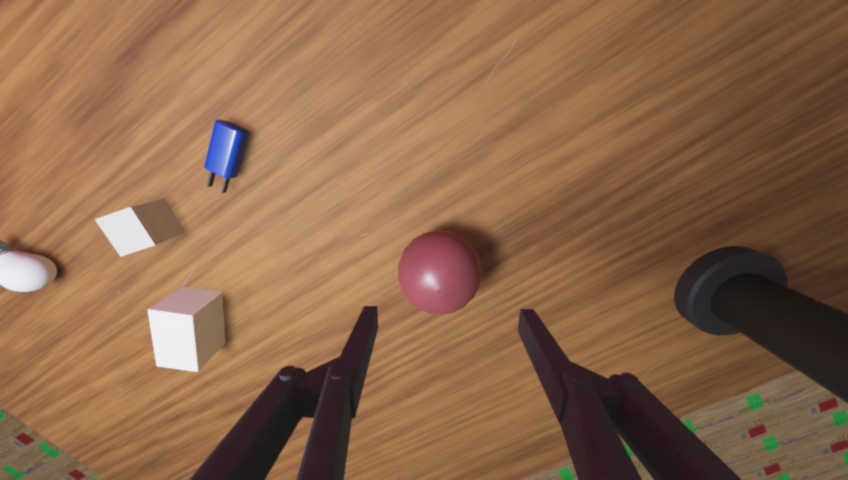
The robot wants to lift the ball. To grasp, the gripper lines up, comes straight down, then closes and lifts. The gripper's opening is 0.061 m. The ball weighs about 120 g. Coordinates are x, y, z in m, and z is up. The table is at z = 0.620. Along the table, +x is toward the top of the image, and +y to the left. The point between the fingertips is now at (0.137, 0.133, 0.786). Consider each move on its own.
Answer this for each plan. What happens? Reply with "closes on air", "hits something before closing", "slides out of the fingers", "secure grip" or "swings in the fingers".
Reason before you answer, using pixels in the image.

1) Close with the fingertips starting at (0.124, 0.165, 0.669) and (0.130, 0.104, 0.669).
Open fingertips: (400, 249) and (476, 243)
Their height above the table: 0.049 m
Way in: clear.
The fingers overlap it by 0.014 m from their tips.
They meet a corner or a slope.
That's too steep for friction to hold.
Answer: slides out of the fingers

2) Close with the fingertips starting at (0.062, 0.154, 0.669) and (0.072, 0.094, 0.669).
Open fingertips: (413, 316) and (483, 306)
Their height above the table: 0.049 m
Way in: clear.
The fingers overlap it by 0.012 m from their tips.
They meet a corner or a slope.
That's too steep for friction to hold.
Answer: slides out of the fingers
